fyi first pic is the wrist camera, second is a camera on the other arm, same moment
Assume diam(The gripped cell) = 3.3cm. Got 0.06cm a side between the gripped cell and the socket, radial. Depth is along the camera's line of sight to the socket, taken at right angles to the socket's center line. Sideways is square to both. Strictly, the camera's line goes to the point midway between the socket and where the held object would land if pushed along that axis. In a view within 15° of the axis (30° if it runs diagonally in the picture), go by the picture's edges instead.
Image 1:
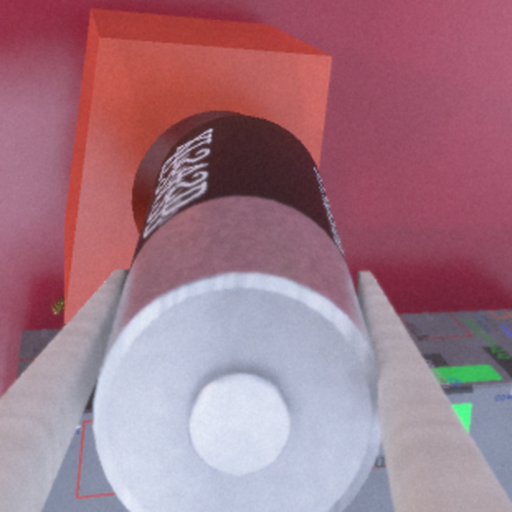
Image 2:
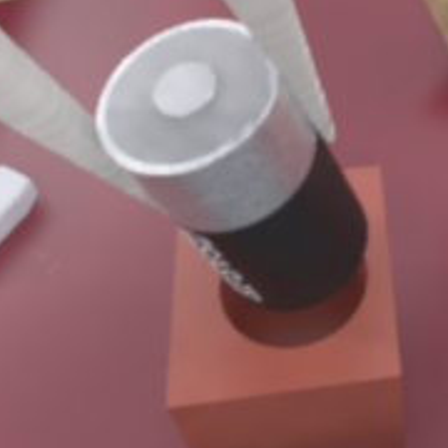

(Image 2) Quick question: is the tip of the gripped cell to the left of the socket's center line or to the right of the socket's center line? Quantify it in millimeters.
Right, 2.6 mm
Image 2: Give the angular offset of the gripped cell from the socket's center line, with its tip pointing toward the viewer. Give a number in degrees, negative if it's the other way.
-1
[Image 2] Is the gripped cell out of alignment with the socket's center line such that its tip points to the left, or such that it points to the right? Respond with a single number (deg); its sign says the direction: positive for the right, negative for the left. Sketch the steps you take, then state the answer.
Tip at (298, 243)
50 mm back along its center line: (211, 125)
If it were straight, that would be at (271, 104)
The difference has a component of 63.0 px to the left
At about 5.57 px/mm, that's 63.0 / 5.57 = 11.3 mm
Its rear end leans asin(11.3 / 50) = 13° that way, so its tip points to the right
Final answer: 13
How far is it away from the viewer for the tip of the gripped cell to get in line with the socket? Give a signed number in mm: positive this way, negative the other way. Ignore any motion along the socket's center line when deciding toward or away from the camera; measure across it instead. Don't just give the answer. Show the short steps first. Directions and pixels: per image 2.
Image 2: tip at (298, 243), socket at (294, 279)
Image 1: tip at (238, 198), socket at (214, 192)
Let g be the gap along the axis, d the offset away from image 2's camera, and s the offset to the right in image 2
s ≈ 2.6 mm
In image 2 it looks 7.7 mm out along the axis: 0.5 g + 0.87 d - 0.01 s = 7.7
In image 1 it looks 3.3 mm out along the axis: 0.39 g - 0.82 d + 0.41 s = 3.3
Solving: g = 11.0 mm, d = 2.5 mm
Final answer: -2.5
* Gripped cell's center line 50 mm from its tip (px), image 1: (239, 357)
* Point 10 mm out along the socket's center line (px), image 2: (289, 257)
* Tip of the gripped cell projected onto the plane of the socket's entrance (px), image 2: (303, 267)
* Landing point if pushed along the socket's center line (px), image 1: (226, 178)
